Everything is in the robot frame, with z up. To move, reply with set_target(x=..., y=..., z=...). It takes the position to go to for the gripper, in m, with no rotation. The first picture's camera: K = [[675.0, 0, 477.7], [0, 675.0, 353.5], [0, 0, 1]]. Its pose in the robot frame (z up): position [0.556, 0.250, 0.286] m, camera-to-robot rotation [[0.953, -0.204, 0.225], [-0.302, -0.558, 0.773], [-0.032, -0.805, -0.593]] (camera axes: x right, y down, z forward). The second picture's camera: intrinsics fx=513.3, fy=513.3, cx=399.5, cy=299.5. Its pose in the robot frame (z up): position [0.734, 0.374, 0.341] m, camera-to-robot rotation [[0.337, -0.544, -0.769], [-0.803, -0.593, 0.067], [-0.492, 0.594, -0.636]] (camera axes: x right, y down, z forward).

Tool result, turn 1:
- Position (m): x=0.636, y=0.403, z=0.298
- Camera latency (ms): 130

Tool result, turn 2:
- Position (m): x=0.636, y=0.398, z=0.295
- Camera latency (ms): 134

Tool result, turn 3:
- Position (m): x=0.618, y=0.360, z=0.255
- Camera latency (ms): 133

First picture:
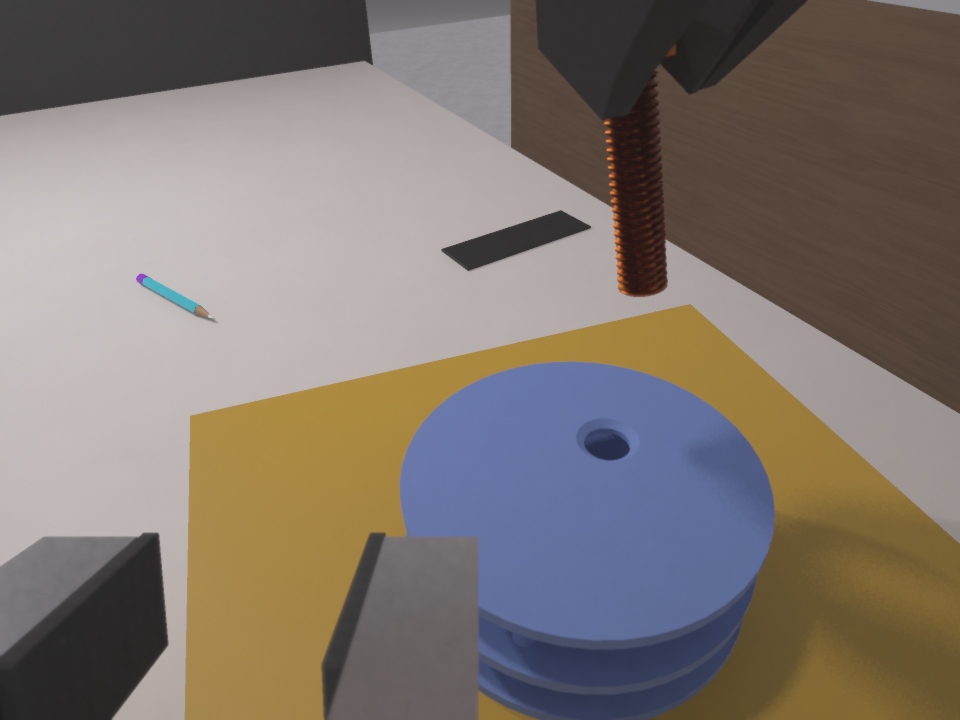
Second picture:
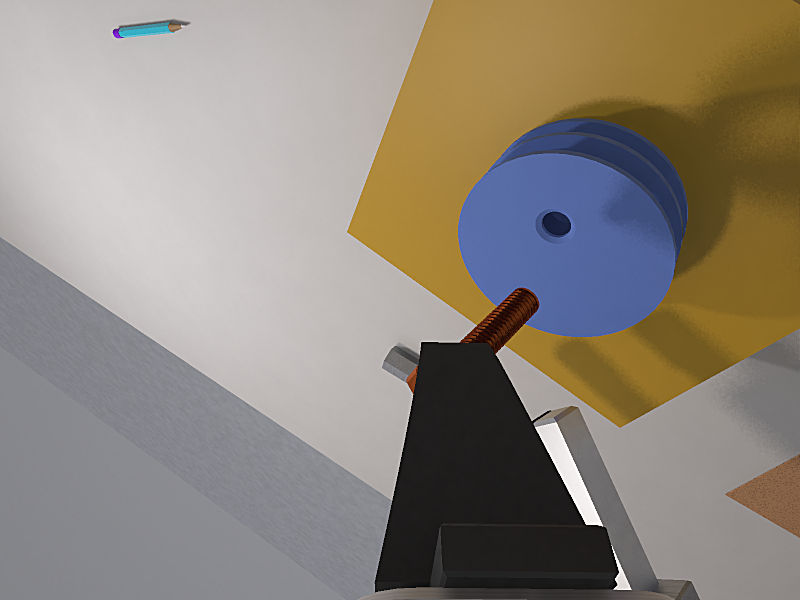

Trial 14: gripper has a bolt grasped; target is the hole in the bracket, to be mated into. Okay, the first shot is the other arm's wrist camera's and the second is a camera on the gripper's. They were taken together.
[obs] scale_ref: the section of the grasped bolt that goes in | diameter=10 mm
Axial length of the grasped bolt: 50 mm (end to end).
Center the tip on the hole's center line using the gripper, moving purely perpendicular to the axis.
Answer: set_target(x=0.616, y=0.364, z=0.255)
